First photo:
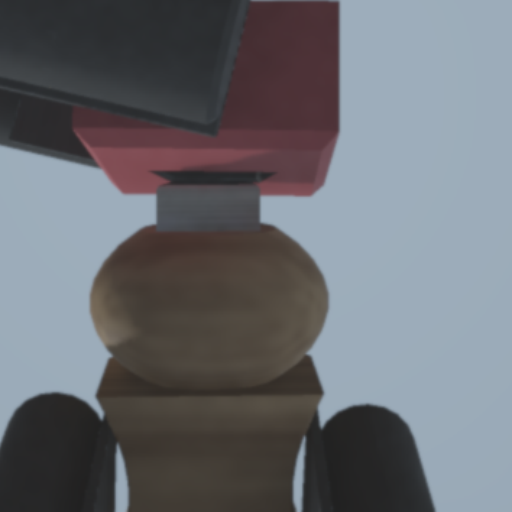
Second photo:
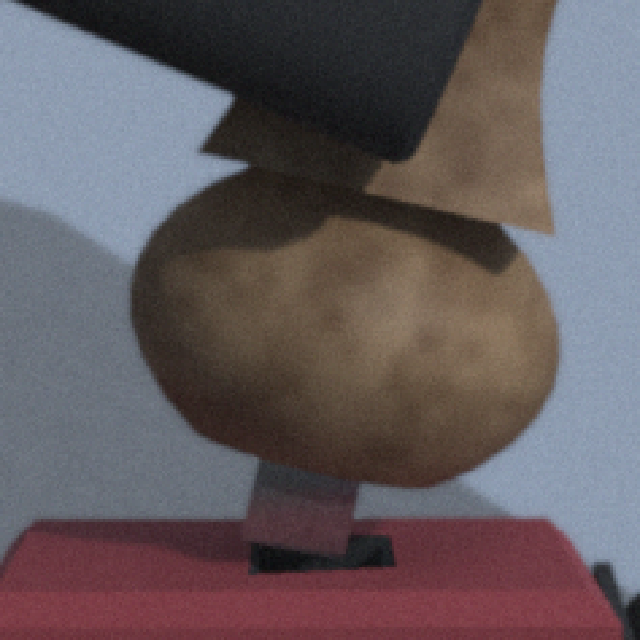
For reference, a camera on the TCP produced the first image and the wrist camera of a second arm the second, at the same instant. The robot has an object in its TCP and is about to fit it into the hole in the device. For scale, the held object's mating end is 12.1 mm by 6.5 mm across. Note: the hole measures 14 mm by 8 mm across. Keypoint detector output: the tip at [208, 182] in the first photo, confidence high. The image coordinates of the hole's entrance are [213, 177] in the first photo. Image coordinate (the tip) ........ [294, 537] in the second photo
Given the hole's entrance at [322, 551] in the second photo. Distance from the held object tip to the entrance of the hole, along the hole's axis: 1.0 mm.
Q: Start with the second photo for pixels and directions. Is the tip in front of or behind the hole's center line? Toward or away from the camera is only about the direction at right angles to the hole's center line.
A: in front

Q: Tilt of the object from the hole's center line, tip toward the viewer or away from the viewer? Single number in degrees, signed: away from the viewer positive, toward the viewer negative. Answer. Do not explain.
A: -1

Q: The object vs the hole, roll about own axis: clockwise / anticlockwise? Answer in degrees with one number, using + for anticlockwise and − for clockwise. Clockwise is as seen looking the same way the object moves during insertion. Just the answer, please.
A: -2

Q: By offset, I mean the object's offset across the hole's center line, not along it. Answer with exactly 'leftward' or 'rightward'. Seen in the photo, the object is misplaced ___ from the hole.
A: leftward
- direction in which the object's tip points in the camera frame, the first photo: [-0.01, -1.00, -0.02]
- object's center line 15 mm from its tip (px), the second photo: [347, 309]
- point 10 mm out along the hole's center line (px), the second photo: [321, 395]
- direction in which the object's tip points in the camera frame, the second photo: [-0.23, 0.97, -0.03]
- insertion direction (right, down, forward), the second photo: [0.00, 1.00, -0.01]
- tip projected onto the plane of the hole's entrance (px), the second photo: [294, 553]
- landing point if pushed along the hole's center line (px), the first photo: [208, 174]

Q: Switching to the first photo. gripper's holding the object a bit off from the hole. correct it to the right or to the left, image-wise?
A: to the right
